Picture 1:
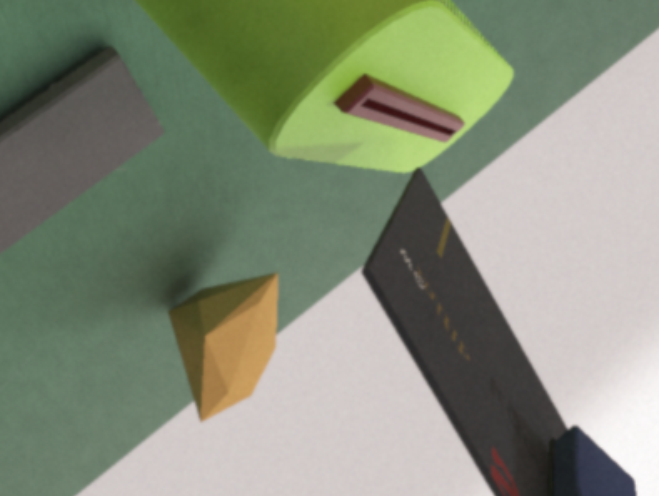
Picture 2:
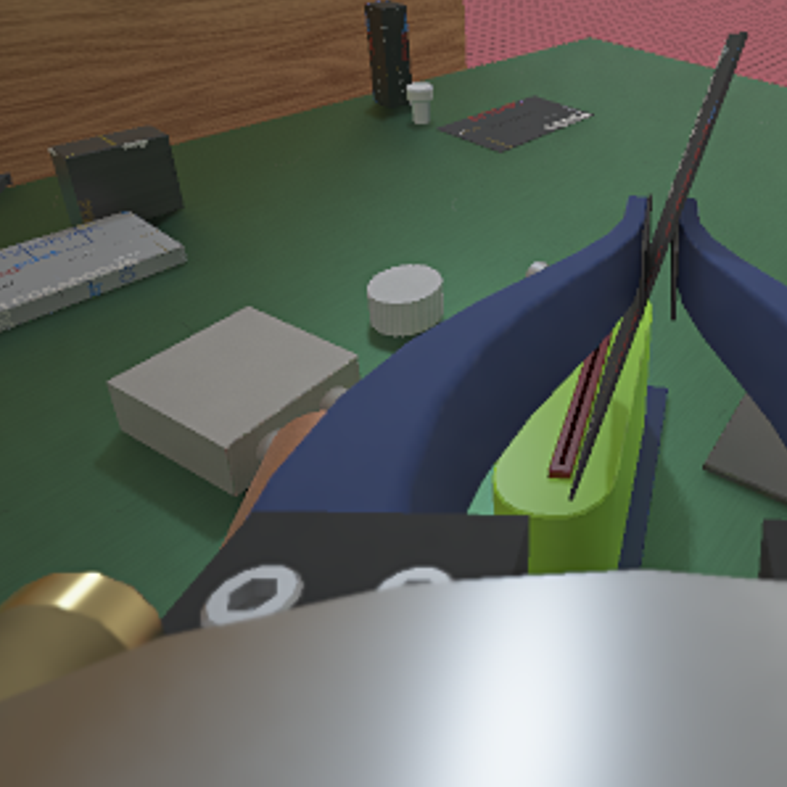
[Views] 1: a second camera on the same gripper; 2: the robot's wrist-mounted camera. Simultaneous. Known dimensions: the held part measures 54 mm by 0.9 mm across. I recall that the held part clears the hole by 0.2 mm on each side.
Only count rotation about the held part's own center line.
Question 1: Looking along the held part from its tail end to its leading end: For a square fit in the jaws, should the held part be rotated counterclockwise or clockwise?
counterclockwise

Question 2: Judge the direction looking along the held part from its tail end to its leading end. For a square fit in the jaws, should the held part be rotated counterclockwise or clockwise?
counterclockwise

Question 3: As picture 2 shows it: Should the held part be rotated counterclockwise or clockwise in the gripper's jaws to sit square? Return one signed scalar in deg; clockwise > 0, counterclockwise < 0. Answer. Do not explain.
-2
